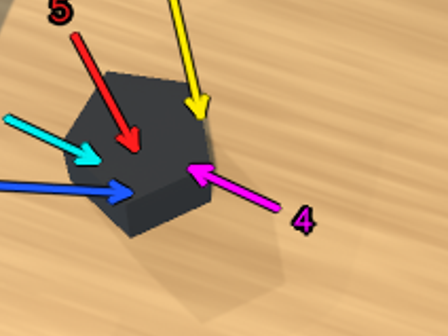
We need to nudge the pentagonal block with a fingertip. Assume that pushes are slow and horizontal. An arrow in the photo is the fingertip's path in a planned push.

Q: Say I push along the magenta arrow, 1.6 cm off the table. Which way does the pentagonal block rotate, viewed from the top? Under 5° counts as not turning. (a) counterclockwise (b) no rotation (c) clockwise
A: b
